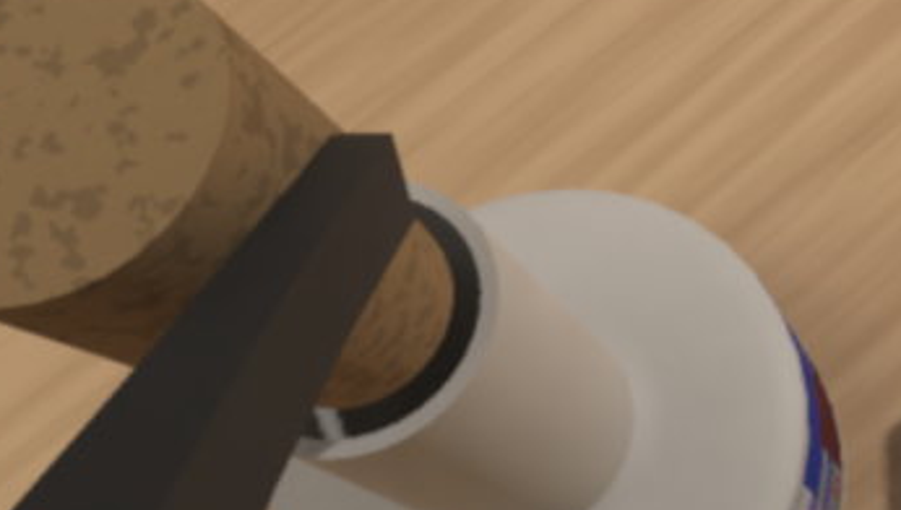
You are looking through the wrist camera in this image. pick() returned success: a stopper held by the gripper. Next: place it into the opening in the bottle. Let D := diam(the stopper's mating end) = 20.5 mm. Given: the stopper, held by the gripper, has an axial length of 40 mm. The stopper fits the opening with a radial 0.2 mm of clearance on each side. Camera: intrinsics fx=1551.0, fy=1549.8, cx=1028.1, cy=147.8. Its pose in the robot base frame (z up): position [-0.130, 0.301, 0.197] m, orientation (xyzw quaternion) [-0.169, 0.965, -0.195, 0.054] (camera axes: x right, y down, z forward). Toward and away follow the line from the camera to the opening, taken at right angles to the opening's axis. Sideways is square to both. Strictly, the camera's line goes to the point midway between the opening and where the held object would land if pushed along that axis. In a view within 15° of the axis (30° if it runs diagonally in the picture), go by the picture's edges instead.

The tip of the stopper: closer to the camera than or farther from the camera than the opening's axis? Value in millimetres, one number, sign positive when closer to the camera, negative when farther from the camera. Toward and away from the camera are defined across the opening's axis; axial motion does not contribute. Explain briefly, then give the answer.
Leading end at (351, 307), opening at (353, 313)
Gap along the axis ≈ 2.8 mm
Pushed straight in, it lands at (366, 318)
Its miss has a component of 12.7 px closer to the camera
Scale that way ≈ 10.97 px/mm
Offset = 12.7 / 10.97 = 1.2 mm
Final answer: 1.2
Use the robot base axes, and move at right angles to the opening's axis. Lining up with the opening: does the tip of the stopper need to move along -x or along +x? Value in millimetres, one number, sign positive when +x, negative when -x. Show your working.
Move down in the image ≈ 0.3 mm, along [0.21, 0.98, 0.00]
Move farther from the camera ≈ 1.2 mm, along [0.98, -0.21, 0.00]
x: 0.3 × 0.21 + 1.2 × 0.98 = 1.2 mm
Final answer: 1.2
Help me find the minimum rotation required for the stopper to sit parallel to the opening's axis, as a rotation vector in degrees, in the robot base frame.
[2, 1, 0]
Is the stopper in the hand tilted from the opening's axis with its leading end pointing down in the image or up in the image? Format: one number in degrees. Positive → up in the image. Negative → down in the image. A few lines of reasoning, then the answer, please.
Leading end at (351, 307)
30 mm back along its center line: (134, 179)
If it were straight, that would be at (138, 162)
The difference has a component of 16.3 px down in the image
At about 17.18 px/mm, that's 16.3 / 17.18 = 0.9 mm
Its tail end leans asin(0.9 / 30) = 2° that way, so its leading end points up in the image
Final answer: 2
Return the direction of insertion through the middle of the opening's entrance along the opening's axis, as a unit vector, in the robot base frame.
[0.00, 0.00, -1.00]
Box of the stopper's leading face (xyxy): [249, 211, 452, 408]
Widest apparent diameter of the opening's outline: 273 px
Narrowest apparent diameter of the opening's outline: 225 px
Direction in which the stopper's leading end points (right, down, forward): [0.04, 0.36, 0.93]
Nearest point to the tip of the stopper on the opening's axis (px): (338, 303)
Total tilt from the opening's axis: 2°
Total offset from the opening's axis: 1.2 mm
